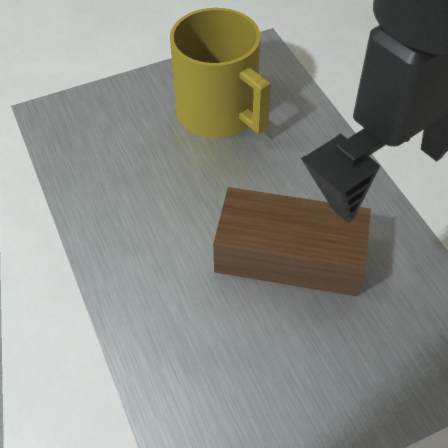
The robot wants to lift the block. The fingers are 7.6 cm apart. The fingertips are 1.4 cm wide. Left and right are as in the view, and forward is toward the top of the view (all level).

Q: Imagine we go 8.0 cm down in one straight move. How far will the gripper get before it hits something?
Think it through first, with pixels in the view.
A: Path of the gripper's tip: (388, 183) to (367, 252)
Height above the table: 14.2 cm to 6.2 cm
Nothing is in the way.
Answer: All the way
